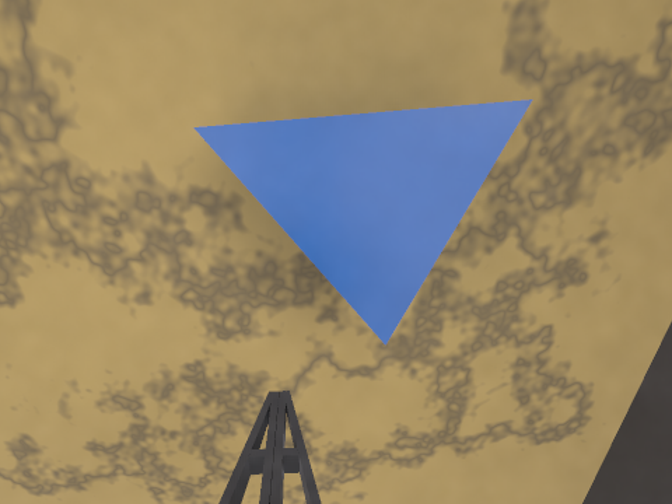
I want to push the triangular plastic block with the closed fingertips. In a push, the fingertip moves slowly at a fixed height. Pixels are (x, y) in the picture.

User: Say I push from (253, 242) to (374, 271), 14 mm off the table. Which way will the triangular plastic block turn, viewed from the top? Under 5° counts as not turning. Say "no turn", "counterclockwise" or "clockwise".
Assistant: counterclockwise
